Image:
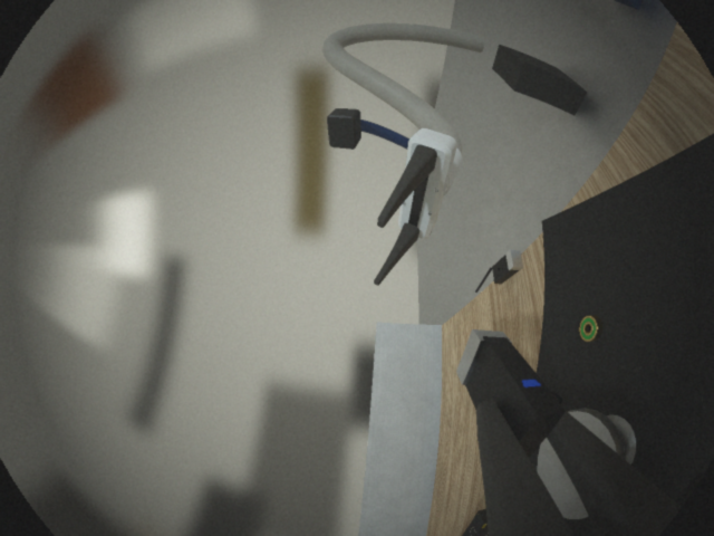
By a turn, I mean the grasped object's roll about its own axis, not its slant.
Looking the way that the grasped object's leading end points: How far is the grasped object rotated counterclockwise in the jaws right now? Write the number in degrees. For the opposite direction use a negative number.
-8
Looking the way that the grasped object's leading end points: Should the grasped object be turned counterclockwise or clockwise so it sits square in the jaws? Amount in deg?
8 deg counterclockwise
